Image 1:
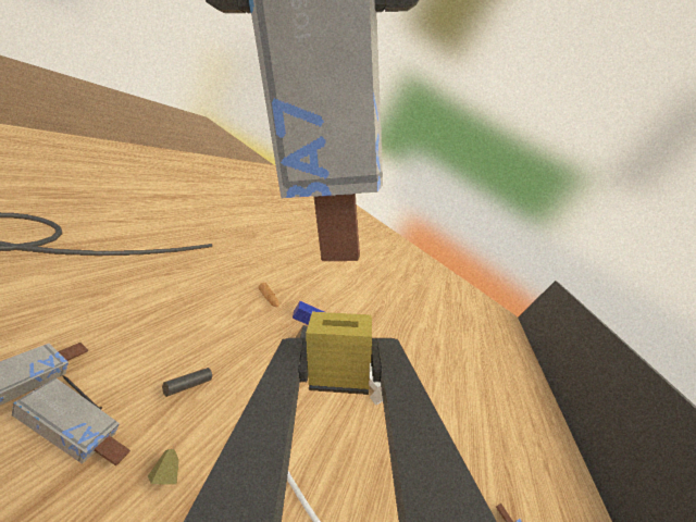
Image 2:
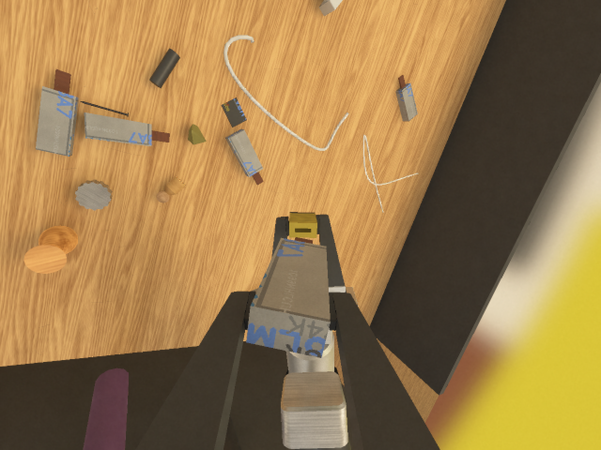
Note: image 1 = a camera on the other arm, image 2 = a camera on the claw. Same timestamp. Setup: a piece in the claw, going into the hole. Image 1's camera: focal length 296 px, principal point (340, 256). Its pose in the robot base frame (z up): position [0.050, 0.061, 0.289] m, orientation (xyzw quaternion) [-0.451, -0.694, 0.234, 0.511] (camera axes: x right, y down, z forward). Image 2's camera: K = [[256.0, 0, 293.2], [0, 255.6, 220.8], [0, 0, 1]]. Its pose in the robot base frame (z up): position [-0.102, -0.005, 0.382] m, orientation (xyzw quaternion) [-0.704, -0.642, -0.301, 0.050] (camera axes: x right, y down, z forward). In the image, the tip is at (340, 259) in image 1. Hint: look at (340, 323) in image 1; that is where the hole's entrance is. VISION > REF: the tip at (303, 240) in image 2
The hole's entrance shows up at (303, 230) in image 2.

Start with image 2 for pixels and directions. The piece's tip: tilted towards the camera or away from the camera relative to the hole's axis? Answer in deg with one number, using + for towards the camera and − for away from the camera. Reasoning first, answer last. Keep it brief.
If it were straight, the piece would be seen about 25° from end-on
It's seen about 22° from end-on
Its back end leans 25 - 22 = 3° towards the camera, so its tip points away from the camera
Answer: -3
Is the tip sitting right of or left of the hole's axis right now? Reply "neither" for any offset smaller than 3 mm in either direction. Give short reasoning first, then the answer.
Tip at (303, 240), hole at (303, 230)
Gap along the axis ≈ 21.5 mm
Pushed straight in, it lands at (302, 227)
Its miss has a component of 0.1 px left
Scale that way ≈ 1.38 px/mm
Offset = 0.1 / 1.38 = 0.1 mm
Answer: neither
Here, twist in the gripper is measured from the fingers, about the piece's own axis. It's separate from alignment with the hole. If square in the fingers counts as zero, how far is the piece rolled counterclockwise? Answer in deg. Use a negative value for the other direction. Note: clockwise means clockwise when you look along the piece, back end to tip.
-8
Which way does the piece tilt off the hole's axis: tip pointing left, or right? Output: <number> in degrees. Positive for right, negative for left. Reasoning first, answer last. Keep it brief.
Tip at (303, 240)
50 mm back along its center line: (296, 281)
If it were straight, that would be at (307, 287)
The difference has a component of 10.6 px left
At about 2.17 px/mm, that's 10.6 / 2.17 = 4.9 mm
Its back end leans asin(4.9 / 50) = 6° that way, so its tip points right
Answer: 6
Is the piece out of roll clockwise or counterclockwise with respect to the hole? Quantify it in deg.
8° clockwise
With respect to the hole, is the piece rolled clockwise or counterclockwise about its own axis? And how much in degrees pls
8° clockwise
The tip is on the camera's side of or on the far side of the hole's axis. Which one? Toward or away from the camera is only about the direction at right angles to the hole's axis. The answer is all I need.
camera's side
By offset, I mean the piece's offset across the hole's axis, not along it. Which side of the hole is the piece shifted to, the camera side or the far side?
The camera side, 2.1 mm.
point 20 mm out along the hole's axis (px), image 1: (340, 267)
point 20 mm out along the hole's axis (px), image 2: (304, 242)
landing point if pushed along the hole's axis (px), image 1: (340, 319)
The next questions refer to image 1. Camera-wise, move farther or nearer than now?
Nearer
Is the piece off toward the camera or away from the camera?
away from the camera
